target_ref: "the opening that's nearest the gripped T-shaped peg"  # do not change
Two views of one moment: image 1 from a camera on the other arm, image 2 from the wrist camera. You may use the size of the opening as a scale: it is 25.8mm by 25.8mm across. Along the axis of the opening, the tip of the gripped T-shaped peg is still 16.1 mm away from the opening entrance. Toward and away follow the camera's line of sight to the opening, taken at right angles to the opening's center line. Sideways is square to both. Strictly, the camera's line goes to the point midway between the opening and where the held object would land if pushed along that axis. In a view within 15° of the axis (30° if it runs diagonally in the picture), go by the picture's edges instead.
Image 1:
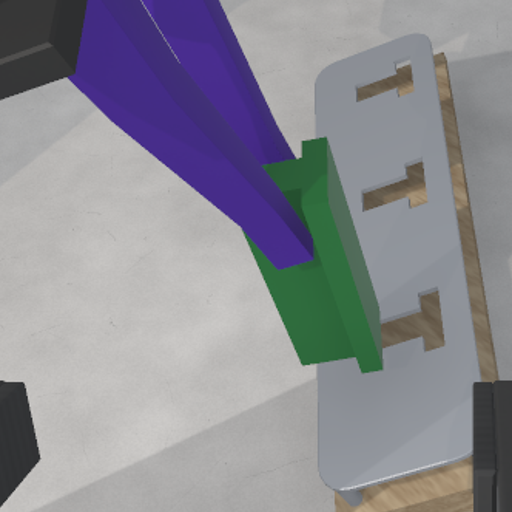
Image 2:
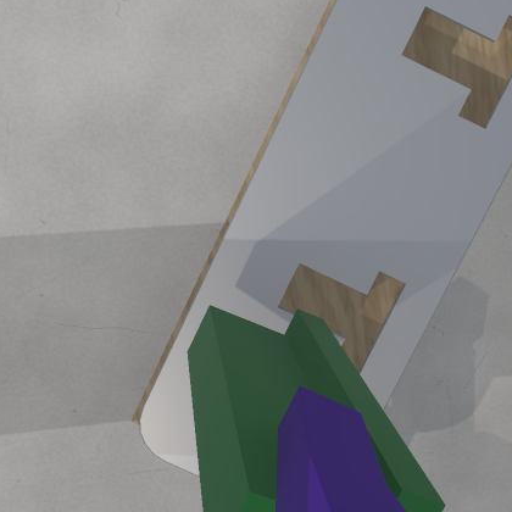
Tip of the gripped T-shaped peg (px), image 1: [341, 344]
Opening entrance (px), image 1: [405, 326]
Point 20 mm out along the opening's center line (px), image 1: [381, 290]
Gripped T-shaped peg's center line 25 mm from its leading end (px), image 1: [322, 291]
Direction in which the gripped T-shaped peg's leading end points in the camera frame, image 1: [0.12, 0.62, 0.78]
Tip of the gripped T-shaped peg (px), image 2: [249, 348]
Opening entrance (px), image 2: [335, 307]
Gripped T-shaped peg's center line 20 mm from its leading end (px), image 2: [262, 387]
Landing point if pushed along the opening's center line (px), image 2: [254, 328]
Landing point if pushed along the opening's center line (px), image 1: [362, 372]
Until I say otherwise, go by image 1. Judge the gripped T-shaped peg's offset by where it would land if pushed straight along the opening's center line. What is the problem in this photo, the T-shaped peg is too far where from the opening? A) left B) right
A
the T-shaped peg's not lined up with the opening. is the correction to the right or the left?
to the right
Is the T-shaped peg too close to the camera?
Yes.
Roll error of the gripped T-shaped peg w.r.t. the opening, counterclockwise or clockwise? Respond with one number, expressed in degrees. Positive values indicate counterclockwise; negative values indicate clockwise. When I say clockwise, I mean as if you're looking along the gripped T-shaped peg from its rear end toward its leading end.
0
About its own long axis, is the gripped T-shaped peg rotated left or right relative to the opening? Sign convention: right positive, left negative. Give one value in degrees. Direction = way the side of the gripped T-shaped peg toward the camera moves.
0
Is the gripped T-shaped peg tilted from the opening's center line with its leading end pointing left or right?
Left
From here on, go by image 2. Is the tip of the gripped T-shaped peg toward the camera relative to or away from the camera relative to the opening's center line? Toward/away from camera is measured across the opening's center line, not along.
Away
